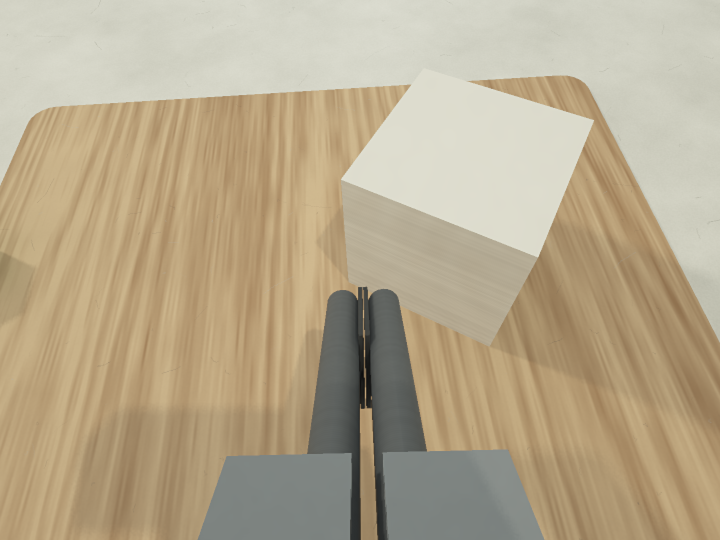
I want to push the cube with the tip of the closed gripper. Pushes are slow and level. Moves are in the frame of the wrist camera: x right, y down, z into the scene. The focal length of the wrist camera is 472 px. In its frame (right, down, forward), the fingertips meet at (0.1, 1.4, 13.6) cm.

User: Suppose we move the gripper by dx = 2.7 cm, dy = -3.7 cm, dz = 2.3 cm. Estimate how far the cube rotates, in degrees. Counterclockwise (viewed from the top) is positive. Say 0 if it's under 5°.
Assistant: 0

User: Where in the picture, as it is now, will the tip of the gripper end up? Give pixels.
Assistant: (443, 202)

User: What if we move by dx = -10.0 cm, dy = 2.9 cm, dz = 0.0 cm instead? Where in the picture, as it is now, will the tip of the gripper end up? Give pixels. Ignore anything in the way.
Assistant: (16, 420)

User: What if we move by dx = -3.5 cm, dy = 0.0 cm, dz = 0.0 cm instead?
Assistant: (244, 319)

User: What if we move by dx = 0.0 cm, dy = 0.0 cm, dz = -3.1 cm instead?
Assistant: (364, 333)

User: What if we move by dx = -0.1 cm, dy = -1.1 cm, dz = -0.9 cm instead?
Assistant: (361, 283)
